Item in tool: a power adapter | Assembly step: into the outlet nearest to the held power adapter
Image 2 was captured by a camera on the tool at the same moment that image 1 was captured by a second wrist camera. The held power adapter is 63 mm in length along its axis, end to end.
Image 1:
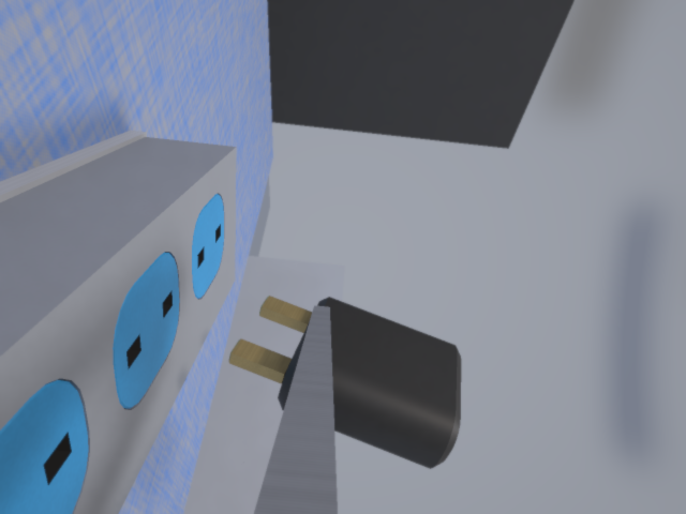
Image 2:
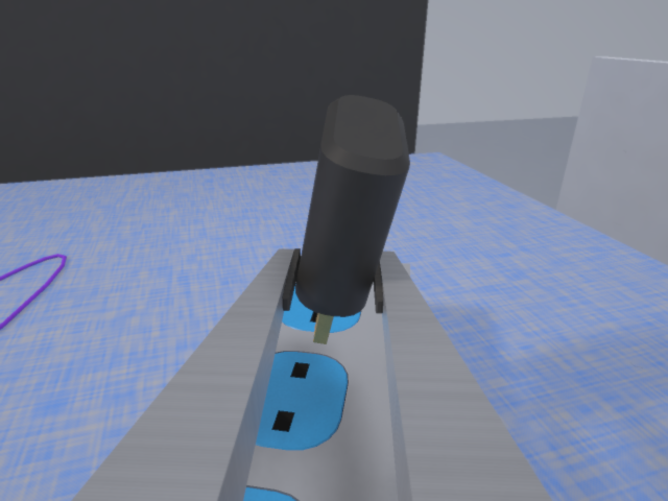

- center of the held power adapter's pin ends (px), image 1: (249, 326)
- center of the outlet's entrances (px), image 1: (152, 325)
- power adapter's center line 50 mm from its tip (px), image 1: (408, 388)
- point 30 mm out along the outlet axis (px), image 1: (267, 337)
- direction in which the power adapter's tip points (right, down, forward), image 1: [-0.93, -0.35, 0.04]
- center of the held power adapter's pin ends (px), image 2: (323, 310)
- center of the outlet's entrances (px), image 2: (292, 393)
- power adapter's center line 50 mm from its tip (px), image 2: (356, 172)
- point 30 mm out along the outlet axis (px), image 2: (288, 314)
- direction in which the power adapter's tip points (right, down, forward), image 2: [-0.18, 0.77, 0.61]
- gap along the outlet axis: 22.3 mm
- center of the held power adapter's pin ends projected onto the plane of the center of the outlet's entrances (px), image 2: (323, 365)
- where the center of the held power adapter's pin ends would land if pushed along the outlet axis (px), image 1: (173, 318)
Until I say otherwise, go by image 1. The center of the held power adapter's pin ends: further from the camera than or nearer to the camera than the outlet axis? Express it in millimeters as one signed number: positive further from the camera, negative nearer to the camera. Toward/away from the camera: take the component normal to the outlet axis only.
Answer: 16.2
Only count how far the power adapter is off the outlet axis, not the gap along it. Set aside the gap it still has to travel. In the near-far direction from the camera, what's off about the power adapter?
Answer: It's too far from the camera.
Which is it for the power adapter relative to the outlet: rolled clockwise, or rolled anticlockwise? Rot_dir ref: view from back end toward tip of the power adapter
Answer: anticlockwise
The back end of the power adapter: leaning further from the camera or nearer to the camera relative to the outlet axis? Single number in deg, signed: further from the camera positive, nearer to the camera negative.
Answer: -1
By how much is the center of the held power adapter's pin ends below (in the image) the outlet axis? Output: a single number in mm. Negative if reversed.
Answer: -2.5
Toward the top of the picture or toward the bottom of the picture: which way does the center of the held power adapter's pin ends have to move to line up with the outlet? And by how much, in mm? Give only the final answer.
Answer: down, 2.5 mm
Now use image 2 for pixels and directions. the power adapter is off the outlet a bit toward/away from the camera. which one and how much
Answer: away, 12.8 mm
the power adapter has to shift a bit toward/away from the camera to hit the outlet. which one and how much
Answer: toward, 12.8 mm
